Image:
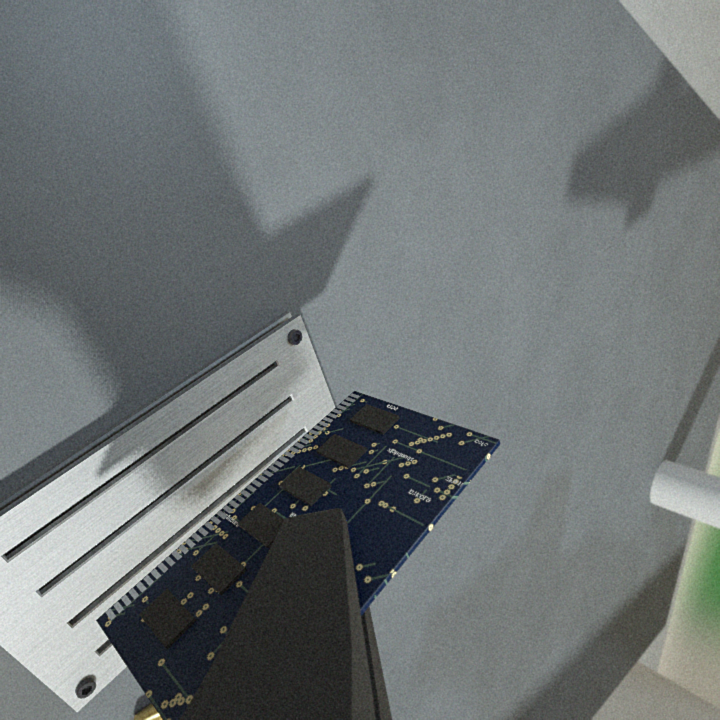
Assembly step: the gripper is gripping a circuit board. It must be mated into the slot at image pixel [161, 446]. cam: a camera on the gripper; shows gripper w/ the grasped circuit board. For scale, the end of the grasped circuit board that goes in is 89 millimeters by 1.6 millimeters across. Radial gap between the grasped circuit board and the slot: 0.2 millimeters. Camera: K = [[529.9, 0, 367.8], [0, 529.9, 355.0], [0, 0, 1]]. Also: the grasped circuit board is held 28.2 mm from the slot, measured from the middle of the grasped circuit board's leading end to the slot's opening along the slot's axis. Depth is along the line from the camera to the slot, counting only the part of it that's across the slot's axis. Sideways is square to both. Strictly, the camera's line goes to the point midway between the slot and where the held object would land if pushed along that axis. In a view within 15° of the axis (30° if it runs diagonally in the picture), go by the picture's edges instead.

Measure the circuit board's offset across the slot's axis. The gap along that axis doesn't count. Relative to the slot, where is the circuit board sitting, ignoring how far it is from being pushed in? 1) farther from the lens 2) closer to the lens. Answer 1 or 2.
1
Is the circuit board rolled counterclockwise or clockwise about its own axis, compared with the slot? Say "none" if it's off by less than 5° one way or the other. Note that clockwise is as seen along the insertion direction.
none
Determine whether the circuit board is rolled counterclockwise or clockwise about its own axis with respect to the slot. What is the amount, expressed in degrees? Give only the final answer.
Counterclockwise, 1°
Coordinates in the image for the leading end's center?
[246, 488]
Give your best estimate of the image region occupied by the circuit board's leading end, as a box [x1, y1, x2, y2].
[104, 394, 350, 615]
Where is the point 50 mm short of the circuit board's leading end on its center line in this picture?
[378, 574]
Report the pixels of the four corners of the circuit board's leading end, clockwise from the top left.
[104, 612], [349, 394], [350, 398], [107, 615]
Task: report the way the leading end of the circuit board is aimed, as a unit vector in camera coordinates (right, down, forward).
[-0.71, -0.19, 0.68]
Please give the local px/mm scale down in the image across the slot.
3.7
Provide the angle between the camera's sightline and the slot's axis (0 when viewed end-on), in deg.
32°
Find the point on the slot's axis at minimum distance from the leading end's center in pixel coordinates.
[209, 483]
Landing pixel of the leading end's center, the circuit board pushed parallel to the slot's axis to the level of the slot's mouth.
[197, 453]
